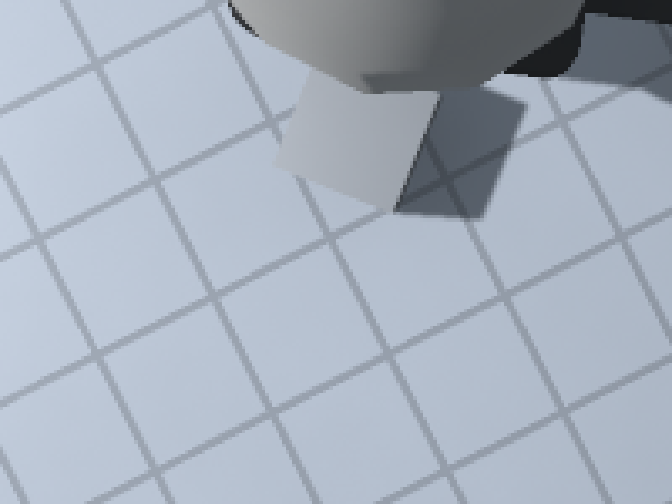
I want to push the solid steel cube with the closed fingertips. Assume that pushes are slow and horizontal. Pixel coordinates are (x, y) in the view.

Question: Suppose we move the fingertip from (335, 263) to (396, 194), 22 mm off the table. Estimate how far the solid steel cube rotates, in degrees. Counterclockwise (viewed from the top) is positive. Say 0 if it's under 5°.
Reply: 22
